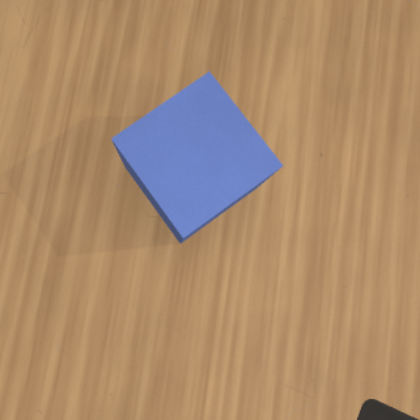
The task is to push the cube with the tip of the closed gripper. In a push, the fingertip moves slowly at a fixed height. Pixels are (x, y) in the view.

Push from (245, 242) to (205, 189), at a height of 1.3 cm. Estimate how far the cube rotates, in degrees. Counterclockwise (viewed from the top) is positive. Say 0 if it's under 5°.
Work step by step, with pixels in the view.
In the view, it goes mostly up.
The center of mass is at (193, 166). Projected to the push's height, it's at (192, 171).
The push's line passes through the center of mass.
Pushing up, through the center of mass, slides it with almost no turn.
Answer: 0
